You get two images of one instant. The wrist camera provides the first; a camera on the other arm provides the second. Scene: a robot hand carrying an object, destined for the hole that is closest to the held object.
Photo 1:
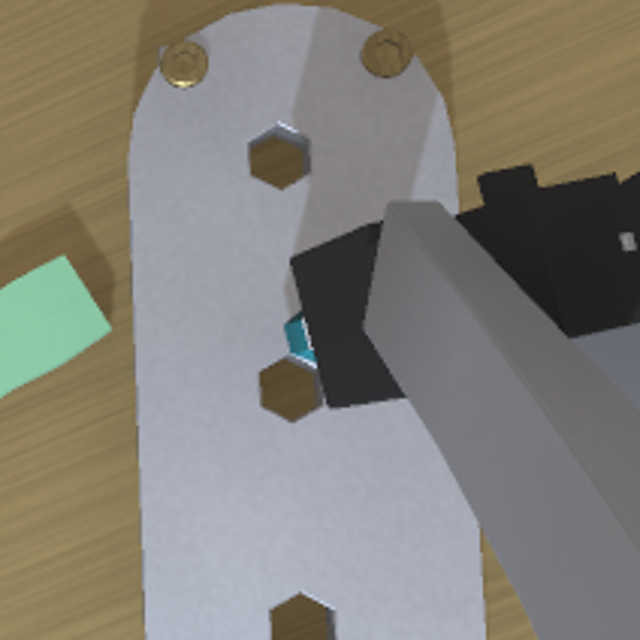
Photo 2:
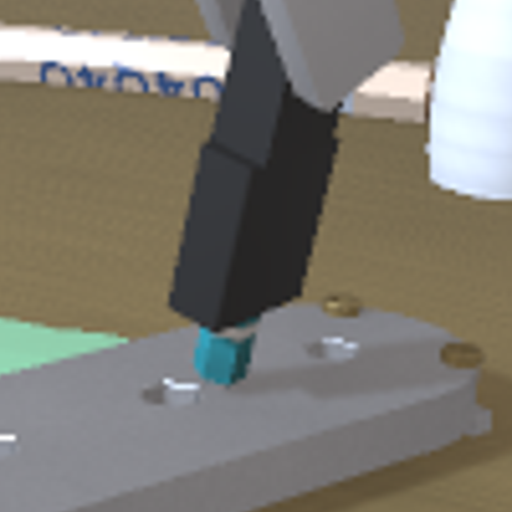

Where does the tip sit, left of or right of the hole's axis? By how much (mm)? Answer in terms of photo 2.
Right, 4.7 mm

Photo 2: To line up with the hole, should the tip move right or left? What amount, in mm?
Left, 4.7 mm

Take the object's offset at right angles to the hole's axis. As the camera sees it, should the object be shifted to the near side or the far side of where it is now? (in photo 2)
the near side

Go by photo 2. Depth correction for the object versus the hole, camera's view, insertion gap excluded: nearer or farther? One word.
nearer

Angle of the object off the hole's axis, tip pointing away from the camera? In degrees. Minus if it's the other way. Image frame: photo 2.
9

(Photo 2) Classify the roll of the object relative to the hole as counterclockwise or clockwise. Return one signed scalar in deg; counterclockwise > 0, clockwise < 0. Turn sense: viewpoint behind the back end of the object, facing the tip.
12

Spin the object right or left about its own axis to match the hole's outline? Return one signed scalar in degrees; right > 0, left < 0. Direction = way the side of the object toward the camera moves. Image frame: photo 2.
-12

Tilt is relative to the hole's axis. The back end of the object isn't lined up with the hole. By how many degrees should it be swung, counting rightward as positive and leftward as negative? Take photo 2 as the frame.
-9°
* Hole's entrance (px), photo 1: (291, 387)
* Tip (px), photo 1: (310, 335)
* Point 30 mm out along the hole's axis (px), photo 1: (333, 366)
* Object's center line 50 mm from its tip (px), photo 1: (587, 255)
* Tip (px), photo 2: (218, 371)
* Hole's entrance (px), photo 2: (170, 394)
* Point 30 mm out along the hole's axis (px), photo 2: (180, 92)
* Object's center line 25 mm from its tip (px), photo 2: (272, 141)
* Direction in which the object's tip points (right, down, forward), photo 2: [-0.21, 0.77, 0.60]
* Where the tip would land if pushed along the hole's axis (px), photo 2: (218, 389)
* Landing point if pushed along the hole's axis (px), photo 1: (308, 336)
